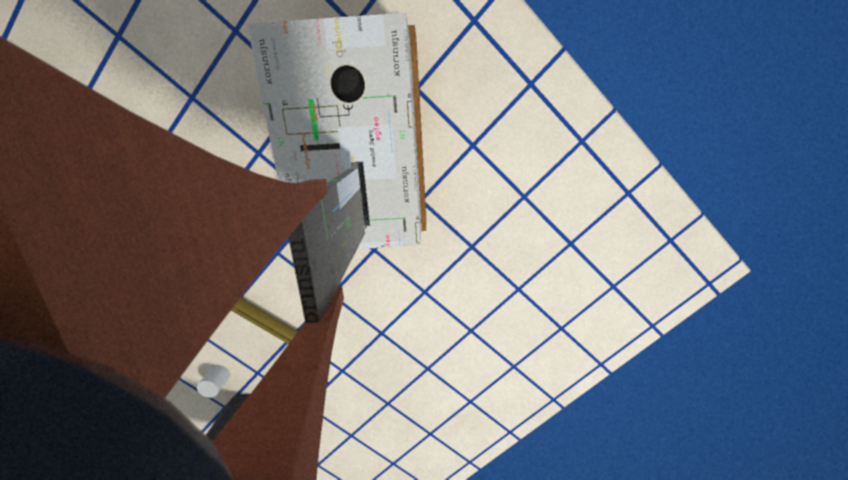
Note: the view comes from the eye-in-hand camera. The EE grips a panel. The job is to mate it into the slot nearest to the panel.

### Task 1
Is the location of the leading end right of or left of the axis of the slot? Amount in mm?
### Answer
right, 1.1 mm
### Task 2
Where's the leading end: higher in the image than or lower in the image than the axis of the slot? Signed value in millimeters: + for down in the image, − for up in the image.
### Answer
0.3
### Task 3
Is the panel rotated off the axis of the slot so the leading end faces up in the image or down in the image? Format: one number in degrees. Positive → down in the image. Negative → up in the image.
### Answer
0
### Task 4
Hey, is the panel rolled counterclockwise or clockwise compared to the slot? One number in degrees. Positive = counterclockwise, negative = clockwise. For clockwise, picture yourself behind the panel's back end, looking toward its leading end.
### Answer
0
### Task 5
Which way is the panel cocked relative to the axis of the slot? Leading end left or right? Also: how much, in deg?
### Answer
0 deg
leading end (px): [357, 201]
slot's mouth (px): [360, 194]
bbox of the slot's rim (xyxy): [350, 161, 370, 226]
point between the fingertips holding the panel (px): [329, 241]
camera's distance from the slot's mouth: 20.6 cm
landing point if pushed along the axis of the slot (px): [362, 195]
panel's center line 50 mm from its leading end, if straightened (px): [333, 230]
